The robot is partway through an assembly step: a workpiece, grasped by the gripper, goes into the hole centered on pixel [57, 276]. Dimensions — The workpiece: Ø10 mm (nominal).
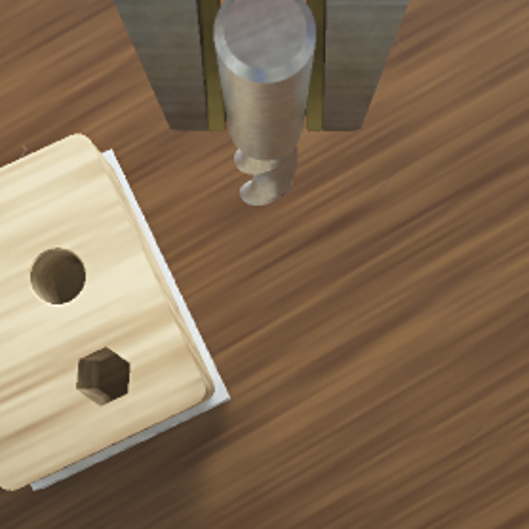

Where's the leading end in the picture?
(266, 188)

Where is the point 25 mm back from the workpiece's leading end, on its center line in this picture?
(266, 156)

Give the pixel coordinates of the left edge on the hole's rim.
(29, 276)

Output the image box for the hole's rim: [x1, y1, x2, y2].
[29, 249, 85, 304]

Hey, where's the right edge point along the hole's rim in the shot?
(85, 277)

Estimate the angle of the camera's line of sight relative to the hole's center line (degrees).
16°

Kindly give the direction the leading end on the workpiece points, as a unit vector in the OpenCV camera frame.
[-0.03, 0.06, 1.00]

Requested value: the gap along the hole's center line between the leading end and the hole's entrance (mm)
5.9 mm

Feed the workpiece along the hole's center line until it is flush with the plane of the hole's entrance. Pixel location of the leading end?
(267, 195)

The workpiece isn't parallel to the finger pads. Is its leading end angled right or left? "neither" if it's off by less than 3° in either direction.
neither

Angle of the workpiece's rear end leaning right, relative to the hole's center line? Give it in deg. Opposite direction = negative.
+1

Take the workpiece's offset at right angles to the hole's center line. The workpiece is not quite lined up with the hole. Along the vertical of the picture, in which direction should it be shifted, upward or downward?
Downward

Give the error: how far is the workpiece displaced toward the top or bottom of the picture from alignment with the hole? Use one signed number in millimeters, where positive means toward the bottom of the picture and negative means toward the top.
-15.5 mm

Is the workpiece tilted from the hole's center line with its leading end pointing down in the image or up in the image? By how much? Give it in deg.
up, 1°
